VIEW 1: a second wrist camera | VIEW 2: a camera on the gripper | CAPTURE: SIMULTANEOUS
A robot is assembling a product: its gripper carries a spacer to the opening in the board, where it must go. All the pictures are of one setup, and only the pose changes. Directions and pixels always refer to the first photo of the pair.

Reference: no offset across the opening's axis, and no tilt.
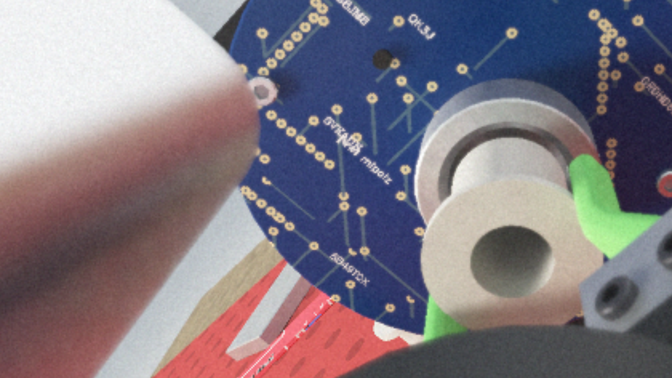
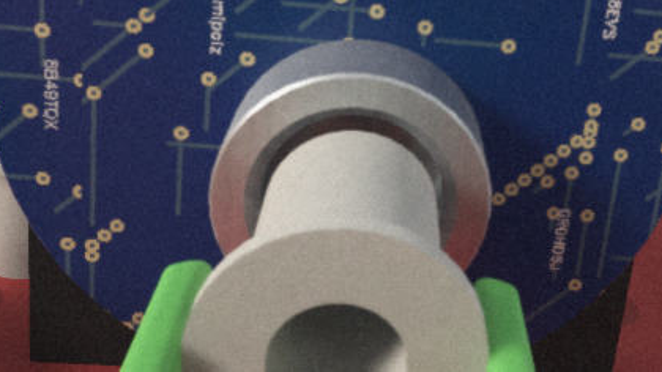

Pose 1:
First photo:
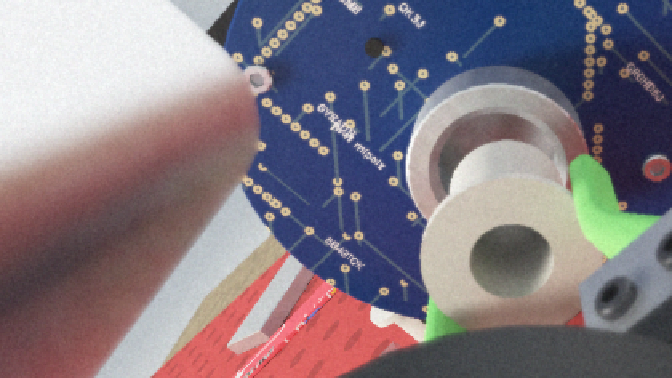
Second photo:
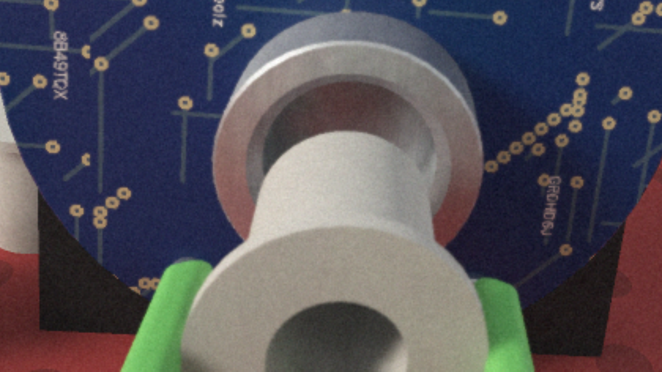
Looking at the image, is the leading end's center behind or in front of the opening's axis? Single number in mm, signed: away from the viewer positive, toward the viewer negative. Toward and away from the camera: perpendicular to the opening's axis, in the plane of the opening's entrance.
1.7
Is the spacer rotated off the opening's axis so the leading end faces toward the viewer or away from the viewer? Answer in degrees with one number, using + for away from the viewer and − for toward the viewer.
2
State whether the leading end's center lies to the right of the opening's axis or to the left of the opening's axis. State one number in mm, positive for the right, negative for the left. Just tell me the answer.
1.5
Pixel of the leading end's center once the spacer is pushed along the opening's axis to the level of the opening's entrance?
(506, 180)

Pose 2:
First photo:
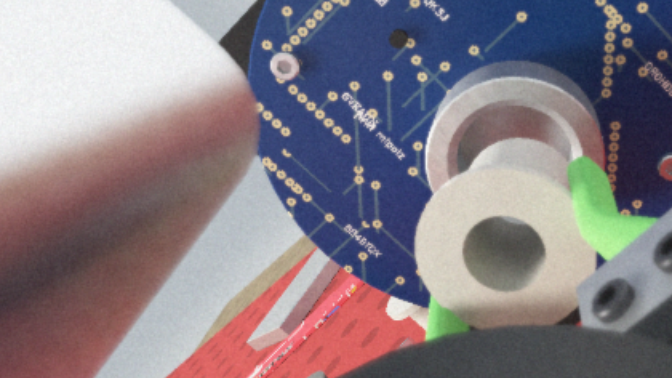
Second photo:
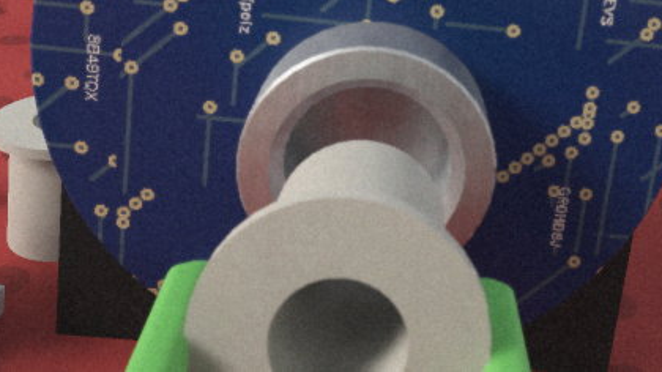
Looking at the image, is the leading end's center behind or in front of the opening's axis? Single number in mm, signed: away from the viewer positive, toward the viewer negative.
1.6
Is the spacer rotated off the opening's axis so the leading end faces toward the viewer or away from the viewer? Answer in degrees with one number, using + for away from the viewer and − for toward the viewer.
2
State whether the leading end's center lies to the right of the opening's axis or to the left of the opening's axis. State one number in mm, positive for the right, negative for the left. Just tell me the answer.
1.4
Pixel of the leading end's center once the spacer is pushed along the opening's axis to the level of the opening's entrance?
(522, 172)

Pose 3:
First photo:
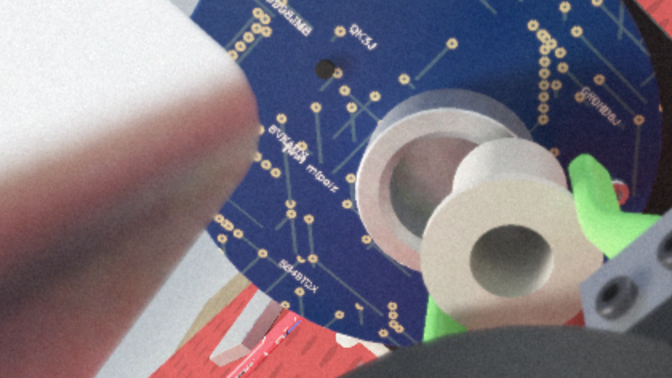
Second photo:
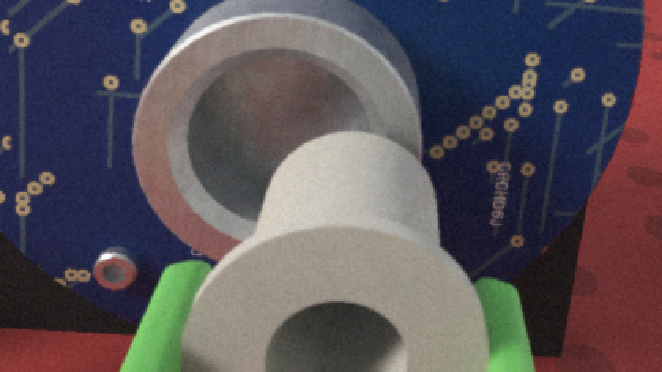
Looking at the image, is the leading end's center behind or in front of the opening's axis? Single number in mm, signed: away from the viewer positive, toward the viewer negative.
-2.6
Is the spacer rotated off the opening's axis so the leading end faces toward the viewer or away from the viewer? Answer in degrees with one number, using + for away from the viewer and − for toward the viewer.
0
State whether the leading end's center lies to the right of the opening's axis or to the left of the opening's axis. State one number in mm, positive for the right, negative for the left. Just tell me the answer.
10.8
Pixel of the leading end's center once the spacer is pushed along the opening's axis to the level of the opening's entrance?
(509, 187)

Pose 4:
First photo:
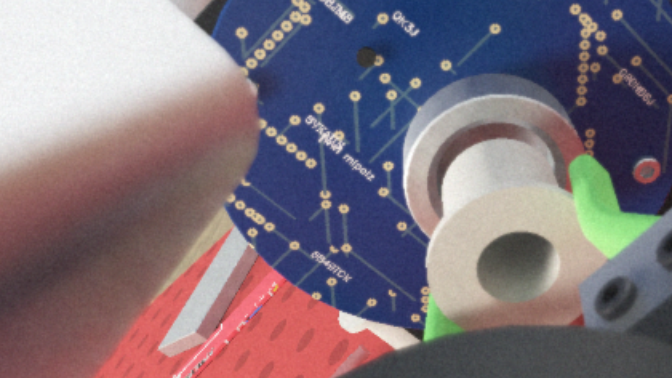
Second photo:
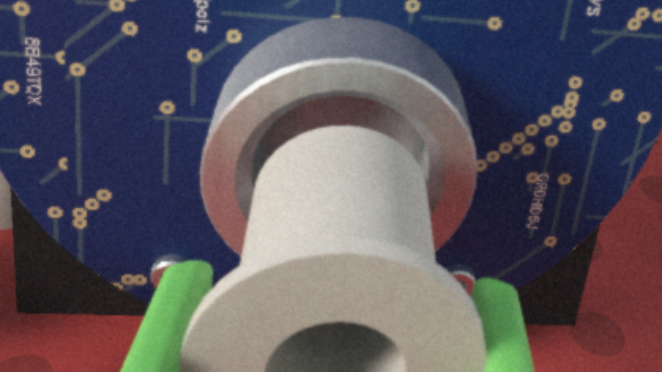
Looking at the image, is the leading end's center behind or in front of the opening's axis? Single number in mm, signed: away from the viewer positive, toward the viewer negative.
-0.2
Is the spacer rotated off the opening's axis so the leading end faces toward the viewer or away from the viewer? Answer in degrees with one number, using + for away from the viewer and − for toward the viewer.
0
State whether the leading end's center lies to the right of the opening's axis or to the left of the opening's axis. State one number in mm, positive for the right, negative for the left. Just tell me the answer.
-0.1
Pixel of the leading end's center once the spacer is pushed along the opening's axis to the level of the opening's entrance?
(496, 181)

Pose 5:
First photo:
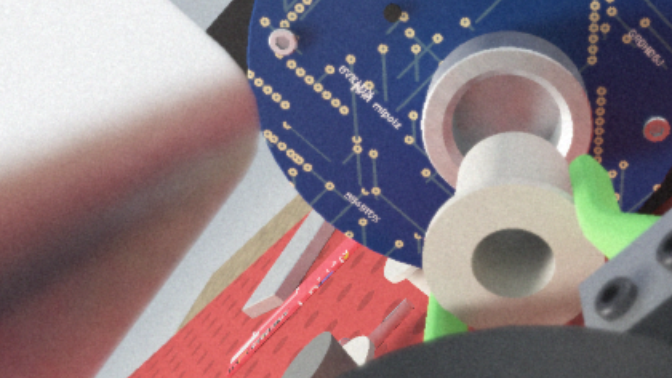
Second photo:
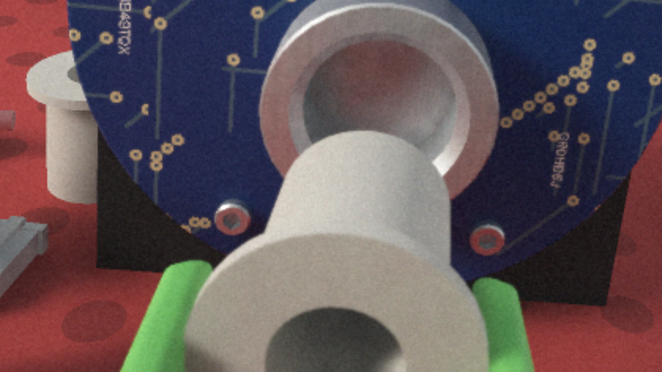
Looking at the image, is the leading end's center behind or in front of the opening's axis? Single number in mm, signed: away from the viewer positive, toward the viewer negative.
2.2
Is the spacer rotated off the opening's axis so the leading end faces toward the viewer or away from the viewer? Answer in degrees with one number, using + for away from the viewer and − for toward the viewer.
-2
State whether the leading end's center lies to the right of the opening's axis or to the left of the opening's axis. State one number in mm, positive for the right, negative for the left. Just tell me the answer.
1.3
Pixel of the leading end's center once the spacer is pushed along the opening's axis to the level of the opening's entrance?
(513, 140)
